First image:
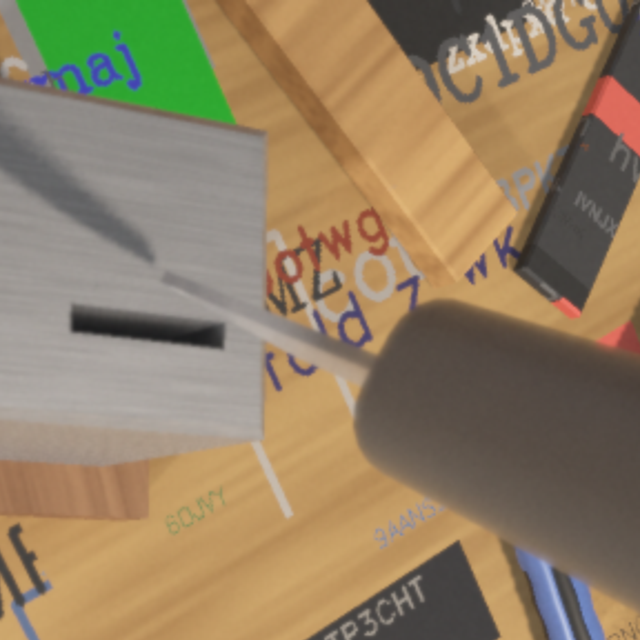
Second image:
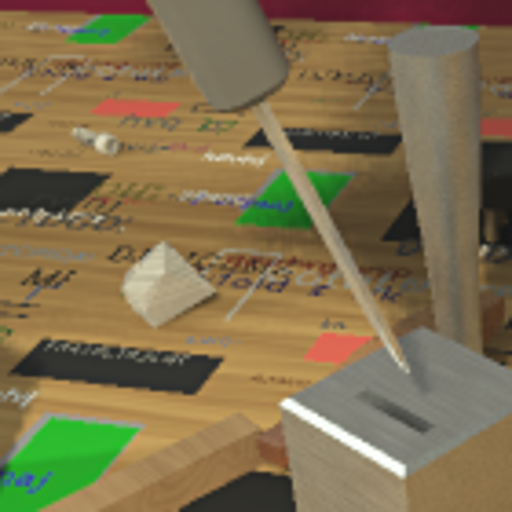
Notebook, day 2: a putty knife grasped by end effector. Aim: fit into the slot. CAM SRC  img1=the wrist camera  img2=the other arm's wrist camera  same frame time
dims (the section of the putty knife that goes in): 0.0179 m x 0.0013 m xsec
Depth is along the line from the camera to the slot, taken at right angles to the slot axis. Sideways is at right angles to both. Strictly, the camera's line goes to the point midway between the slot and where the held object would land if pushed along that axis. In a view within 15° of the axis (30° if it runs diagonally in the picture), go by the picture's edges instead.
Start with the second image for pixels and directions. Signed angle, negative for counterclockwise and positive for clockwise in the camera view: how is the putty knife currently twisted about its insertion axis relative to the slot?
21°

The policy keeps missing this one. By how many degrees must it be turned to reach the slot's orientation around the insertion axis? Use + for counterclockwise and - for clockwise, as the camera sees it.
21°

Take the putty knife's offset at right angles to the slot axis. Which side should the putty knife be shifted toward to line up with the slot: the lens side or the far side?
the far side

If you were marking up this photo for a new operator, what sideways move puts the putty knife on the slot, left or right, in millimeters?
Left, 1.9 mm

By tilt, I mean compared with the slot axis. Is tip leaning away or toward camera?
away

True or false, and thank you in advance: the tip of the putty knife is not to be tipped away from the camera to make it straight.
True

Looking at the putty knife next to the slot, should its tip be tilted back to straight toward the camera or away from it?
Its tip should be tilted back toward the camera.

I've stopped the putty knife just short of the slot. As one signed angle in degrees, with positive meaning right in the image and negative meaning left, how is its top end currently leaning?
-18°

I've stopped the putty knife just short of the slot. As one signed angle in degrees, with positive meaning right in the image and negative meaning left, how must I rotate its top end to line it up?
18°

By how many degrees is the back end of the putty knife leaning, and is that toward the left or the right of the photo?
18°, toward the left.
